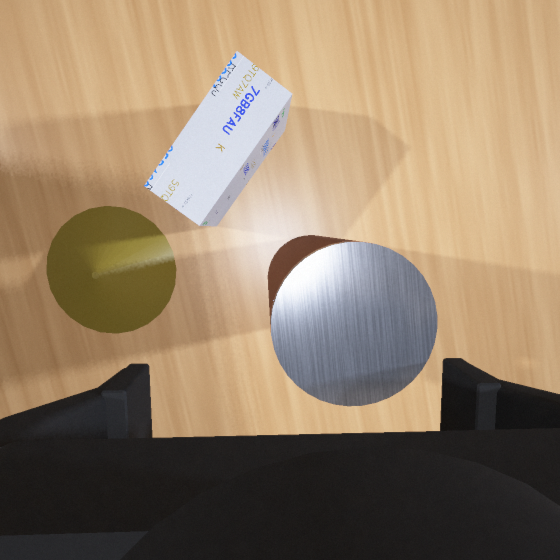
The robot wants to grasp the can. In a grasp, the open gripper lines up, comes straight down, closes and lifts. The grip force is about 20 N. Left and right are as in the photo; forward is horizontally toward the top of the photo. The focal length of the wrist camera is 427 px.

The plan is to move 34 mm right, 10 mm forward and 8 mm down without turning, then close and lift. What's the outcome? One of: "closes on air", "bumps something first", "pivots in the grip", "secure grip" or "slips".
secure grip

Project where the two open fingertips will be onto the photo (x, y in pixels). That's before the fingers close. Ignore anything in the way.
(260, 363) and (530, 358)

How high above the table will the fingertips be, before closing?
126 mm

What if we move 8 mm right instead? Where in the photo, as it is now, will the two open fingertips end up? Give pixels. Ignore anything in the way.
(177, 404) and (466, 398)

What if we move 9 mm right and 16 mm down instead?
(188, 384) and (445, 379)

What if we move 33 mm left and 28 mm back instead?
(52, 489) and (339, 481)

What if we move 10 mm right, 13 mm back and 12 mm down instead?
(189, 424) and (451, 418)
